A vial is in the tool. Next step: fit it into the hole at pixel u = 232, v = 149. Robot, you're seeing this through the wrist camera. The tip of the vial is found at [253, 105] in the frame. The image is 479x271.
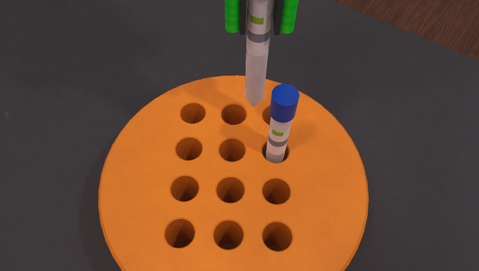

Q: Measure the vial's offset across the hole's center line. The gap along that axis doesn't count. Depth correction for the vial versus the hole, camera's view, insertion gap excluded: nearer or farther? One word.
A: nearer
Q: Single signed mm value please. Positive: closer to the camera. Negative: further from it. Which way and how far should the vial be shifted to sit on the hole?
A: 19.1
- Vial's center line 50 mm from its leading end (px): [258, 27]
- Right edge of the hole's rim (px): [245, 149]
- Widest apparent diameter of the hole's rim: 27 px
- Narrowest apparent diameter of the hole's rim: 23 px
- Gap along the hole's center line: 10.4 mm
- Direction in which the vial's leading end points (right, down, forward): [-0.01, 0.52, 0.85]
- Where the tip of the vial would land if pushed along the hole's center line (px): [252, 117]
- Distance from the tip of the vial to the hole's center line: 21.4 mm
